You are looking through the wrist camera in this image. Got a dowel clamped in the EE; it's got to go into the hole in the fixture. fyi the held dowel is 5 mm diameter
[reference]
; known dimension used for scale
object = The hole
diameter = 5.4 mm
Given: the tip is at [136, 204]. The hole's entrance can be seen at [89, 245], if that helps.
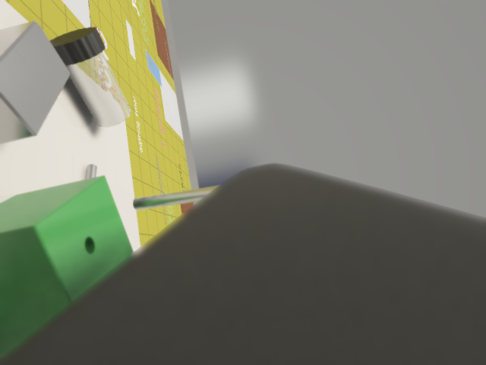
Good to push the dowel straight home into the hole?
Not yet. Swing the dowel's rear end 4° toward the top of the picture and 10° further from the camera, pivoting on its tip. Move the dowel 11 mm toward the bottom of the picture and 35 mm nearer to the camera. Then push it straight in.
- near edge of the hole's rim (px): [84, 246]
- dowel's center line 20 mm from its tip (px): [180, 197]
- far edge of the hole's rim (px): [94, 243]
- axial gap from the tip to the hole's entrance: 2 mm
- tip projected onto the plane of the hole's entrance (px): [130, 205]
